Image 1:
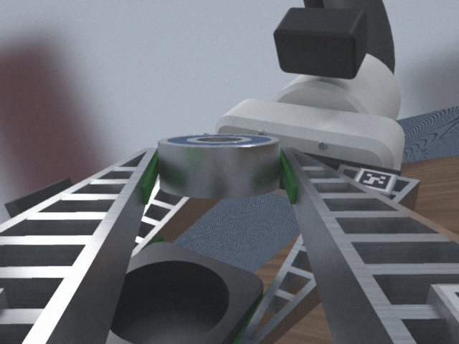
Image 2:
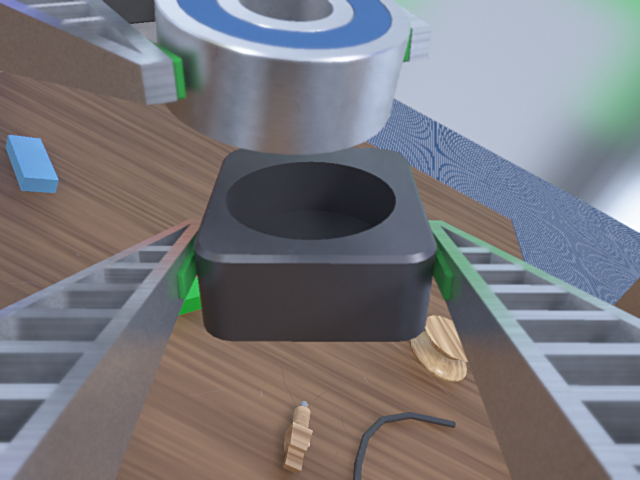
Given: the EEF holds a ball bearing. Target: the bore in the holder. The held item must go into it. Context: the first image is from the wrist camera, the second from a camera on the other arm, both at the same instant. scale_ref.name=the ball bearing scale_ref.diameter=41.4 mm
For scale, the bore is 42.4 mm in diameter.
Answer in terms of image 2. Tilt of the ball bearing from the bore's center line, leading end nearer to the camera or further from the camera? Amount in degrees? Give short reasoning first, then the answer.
If it were straight, the ball bearing would be seen about 73° from end-on
It's seen about 63° from end-on
Its rear end leans 73 - 63 = 10° nearer to the camera, so its leading end points further from the camera
Answer: 10° further

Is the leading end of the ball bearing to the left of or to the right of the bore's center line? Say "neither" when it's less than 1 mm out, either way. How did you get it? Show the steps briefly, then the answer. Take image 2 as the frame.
Leading end at [278, 89], bore at [310, 195]
Gap along the axis ≈ 33.9 mm
Pushed straight in, it lands at [282, 248]
Its miss has a component of 28.6 px to the left
Scale that way ≈ 4.33 px/mm
Offset = 28.6 / 4.33 = 6.6 mm
Answer: left

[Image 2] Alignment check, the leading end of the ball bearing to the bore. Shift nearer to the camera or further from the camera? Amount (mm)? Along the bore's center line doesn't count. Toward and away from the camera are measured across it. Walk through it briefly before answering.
Image 2: leading end at [278, 89], bore at [310, 195]
Image 1: leading end at [219, 184], bore at [167, 297]
Let g be the gap along the axis, d the offset away from image 2's camera, and s the offset to the right in image 2
s ≈ -6.6 mm
In image 2 it looks 19.1 mm out along the axis: 0.89 g + 0.45 d + 0.01 s = 19.1
In image 1 it looks 35.5 mm out along the axis: 0.77 g - 0.49 d + 0.41 s = 35.5
Solving: g = 34.0 mm, d = -24.6 mm
Answer: 24.6 mm further
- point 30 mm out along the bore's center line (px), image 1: [161, 220]
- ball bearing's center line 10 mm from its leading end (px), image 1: [219, 155]
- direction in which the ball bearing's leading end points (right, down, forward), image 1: [0.01, 0.98, 0.18]
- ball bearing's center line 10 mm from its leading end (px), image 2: [283, 36]
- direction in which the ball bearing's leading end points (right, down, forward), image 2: [-0.13, 0.74, 0.66]
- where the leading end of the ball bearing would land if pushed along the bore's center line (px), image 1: [219, 265]

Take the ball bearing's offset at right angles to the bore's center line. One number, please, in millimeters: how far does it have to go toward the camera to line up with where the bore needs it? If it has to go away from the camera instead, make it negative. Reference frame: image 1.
+16.4 mm

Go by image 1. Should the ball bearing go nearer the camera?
Yes
